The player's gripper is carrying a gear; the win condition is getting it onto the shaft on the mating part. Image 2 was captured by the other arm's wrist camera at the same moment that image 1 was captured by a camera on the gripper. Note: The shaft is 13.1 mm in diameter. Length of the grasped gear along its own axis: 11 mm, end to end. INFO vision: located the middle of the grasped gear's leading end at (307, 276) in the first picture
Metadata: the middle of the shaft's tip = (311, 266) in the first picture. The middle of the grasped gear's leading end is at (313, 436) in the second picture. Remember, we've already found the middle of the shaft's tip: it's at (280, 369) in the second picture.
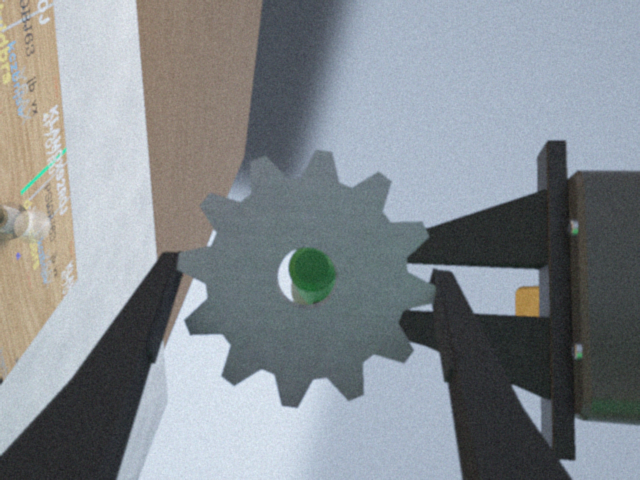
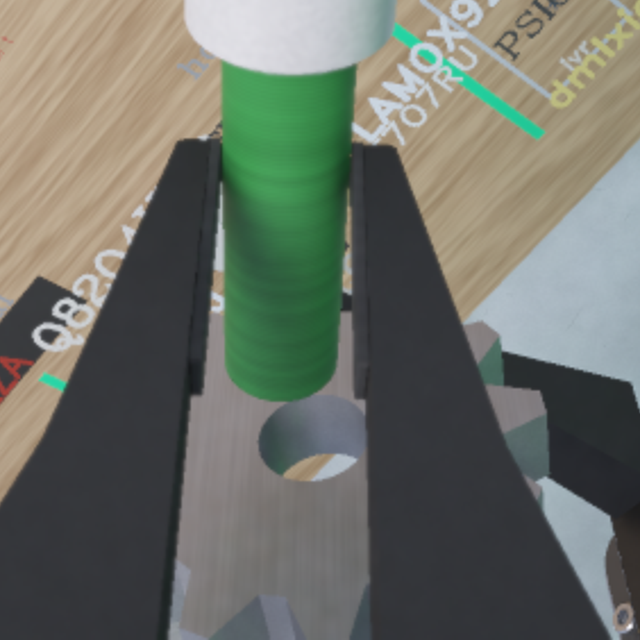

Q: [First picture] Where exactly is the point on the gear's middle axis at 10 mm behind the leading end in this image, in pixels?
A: (307, 277)

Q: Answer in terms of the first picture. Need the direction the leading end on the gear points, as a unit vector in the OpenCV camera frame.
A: [-0.02, 0.03, 1.00]

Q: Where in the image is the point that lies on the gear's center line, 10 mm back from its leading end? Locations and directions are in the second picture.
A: (324, 490)

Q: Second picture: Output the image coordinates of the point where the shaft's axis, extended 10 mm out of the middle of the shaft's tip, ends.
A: (279, 426)

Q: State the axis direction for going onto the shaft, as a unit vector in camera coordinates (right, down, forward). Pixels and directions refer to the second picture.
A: [0.04, -0.82, -0.57]

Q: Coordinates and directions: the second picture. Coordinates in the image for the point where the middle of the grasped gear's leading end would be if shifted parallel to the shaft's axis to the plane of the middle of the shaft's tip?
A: (317, 369)

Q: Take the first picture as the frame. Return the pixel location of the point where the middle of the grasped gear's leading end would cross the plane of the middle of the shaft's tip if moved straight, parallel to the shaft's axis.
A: (309, 282)

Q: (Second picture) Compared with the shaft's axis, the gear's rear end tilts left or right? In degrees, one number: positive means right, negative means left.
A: +10

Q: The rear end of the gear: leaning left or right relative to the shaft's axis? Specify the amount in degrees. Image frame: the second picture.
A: 10 degrees right

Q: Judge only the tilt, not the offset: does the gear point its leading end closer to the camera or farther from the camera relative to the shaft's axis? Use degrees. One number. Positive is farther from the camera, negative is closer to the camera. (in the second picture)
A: +3

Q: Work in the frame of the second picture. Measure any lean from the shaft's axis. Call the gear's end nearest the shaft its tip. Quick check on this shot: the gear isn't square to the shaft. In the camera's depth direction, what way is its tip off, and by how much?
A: Away from the camera, 3°

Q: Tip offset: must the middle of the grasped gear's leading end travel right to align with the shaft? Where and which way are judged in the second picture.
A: No

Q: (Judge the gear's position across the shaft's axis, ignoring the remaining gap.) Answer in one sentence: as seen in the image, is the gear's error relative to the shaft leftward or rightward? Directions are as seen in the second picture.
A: Its error is rightward.

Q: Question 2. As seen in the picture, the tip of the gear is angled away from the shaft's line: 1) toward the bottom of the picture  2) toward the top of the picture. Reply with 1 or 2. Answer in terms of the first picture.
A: 2

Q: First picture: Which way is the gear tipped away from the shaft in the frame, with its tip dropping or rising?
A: rising

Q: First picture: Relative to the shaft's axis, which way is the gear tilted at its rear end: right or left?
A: Right
